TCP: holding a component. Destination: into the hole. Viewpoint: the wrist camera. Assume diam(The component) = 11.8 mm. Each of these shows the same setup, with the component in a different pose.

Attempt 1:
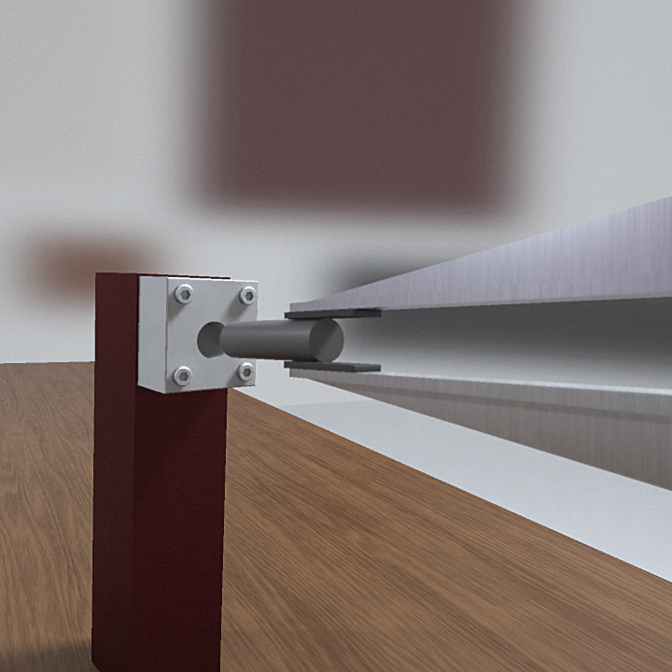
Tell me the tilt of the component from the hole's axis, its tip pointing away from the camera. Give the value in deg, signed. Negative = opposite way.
3

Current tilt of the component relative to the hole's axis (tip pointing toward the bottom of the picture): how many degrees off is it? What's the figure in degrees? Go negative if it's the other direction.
4

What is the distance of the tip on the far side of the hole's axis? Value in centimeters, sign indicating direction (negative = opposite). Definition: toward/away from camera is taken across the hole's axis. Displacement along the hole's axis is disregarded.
-0.22
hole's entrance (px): [213, 340]
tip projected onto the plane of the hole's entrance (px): [209, 335]

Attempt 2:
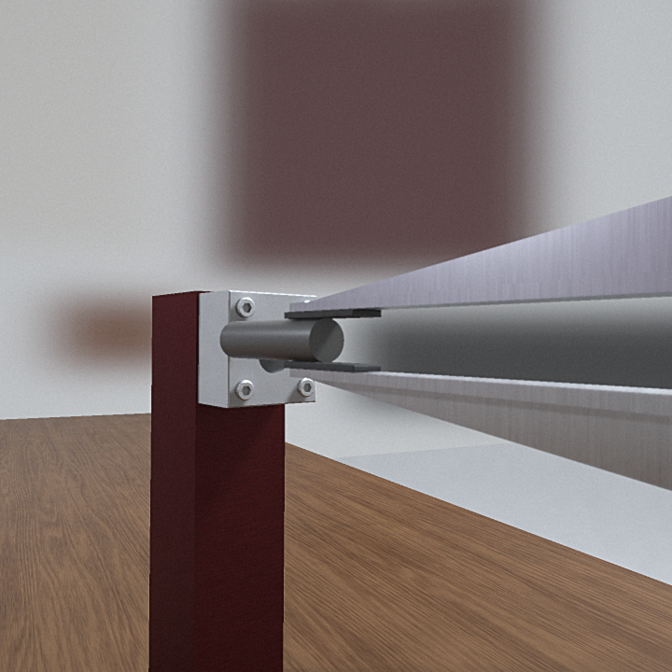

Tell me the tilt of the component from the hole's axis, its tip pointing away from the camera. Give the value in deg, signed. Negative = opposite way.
0

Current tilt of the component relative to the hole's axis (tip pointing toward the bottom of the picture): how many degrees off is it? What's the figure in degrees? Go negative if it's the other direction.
0

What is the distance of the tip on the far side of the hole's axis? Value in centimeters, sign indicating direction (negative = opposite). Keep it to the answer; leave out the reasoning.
-1.66
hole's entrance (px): [274, 354]
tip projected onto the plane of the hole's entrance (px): [231, 339]

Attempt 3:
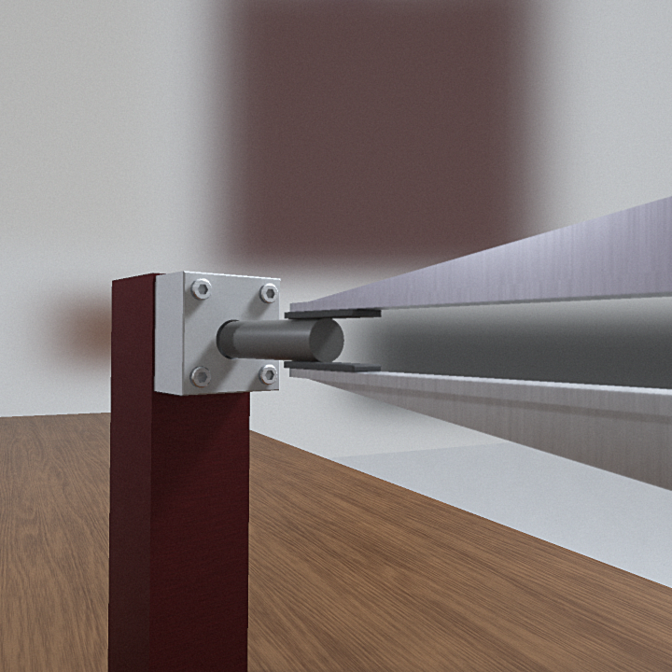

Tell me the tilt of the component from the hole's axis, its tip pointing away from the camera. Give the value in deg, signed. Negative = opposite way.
0

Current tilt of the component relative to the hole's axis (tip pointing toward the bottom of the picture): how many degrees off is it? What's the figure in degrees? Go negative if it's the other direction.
0

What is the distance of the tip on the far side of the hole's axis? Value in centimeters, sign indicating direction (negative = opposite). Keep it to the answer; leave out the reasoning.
0.00
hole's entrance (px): [233, 339]
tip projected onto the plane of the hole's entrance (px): [233, 339]

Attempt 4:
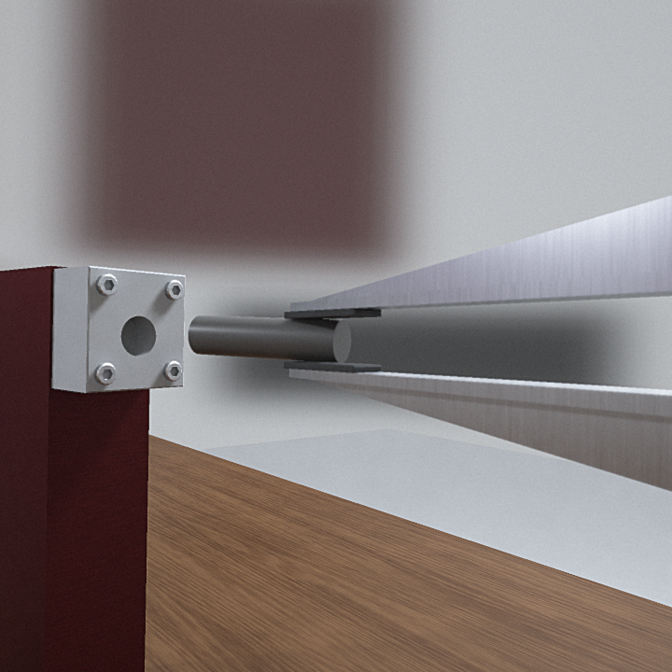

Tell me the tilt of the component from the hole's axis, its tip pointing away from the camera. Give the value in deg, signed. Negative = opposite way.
-14

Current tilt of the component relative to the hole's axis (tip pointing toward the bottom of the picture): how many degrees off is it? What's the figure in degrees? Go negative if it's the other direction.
-1

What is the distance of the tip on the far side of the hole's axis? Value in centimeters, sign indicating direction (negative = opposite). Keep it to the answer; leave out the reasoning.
0.51
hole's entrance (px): [139, 336]
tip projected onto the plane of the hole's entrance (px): [152, 333]
